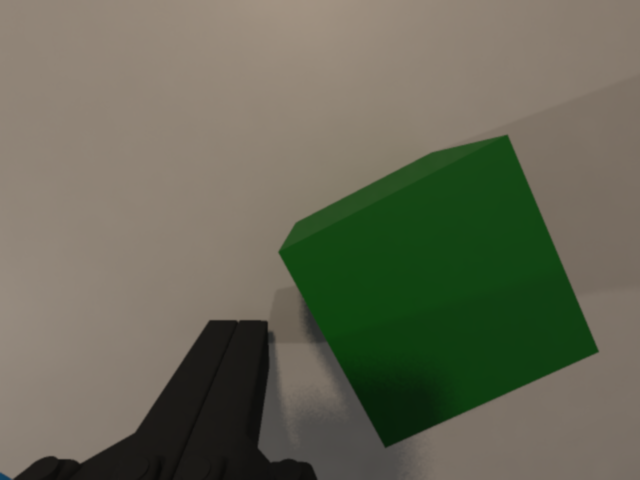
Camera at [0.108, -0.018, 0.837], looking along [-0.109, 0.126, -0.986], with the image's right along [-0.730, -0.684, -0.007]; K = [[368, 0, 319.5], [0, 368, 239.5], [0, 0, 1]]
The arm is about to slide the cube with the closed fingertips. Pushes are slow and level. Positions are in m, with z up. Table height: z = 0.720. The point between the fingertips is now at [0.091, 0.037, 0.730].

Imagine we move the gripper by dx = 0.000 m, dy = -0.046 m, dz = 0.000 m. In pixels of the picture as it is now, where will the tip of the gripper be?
[342, 237]

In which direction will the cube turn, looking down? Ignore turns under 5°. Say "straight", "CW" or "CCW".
CW
